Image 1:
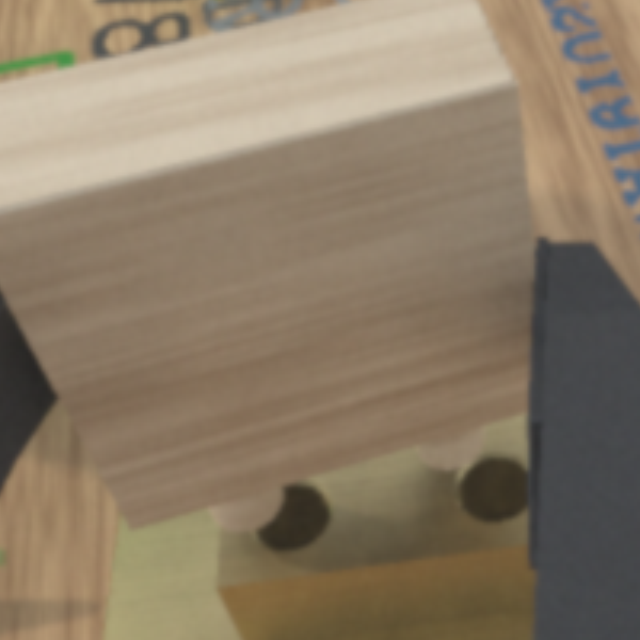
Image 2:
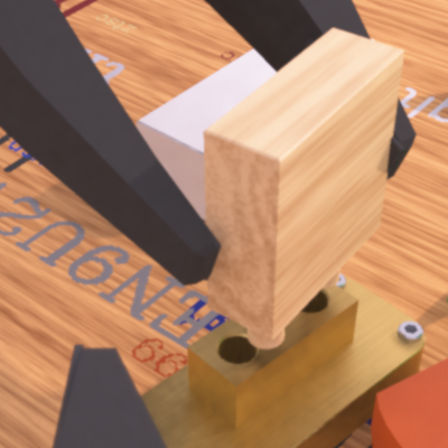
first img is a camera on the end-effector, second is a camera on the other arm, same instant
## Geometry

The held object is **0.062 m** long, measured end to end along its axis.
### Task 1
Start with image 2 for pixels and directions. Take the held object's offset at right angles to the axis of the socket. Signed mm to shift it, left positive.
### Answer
4.7 mm
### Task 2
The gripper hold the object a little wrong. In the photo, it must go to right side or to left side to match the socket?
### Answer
Left side
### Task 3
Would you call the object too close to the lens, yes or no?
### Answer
No
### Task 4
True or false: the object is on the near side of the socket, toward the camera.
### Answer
False
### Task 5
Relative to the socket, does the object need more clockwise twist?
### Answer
Yes.
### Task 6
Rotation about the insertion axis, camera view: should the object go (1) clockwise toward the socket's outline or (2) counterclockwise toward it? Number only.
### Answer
1
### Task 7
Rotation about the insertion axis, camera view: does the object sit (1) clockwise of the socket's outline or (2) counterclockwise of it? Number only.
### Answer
2
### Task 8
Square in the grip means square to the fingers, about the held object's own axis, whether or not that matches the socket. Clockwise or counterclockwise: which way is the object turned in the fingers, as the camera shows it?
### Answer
counterclockwise
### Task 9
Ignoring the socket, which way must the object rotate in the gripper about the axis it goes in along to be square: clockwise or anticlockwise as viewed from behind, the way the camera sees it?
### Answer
clockwise
